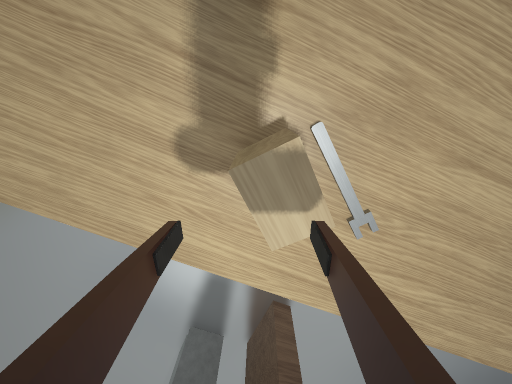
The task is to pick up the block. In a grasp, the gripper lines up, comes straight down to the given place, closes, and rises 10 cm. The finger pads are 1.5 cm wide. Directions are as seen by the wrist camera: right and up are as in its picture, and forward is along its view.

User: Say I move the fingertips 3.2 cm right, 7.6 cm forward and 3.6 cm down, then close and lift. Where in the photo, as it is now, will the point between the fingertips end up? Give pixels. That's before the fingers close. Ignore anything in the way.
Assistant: (278, 250)

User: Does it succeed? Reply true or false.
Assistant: false

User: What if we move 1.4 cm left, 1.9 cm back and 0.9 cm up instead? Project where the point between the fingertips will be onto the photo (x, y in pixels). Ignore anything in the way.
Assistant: (221, 220)

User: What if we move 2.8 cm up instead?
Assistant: (246, 190)
